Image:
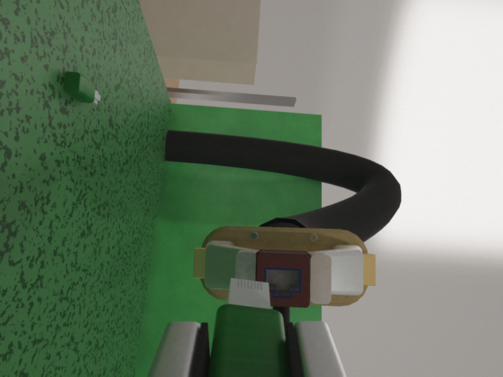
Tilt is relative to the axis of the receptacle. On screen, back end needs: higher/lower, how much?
Higher, 30°
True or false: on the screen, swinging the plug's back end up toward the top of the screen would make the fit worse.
False
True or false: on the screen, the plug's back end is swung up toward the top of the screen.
False
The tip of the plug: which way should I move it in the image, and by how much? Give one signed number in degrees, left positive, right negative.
-4°
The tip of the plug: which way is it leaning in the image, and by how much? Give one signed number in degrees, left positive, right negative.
4°
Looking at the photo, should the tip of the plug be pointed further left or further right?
It should be pointed further right.
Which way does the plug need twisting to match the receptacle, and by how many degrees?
Counterclockwise, 9°
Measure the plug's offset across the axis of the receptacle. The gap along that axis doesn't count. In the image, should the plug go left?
No
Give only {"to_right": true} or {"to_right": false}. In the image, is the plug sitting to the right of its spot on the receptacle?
{"to_right": false}
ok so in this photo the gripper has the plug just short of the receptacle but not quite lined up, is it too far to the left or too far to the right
too far to the left
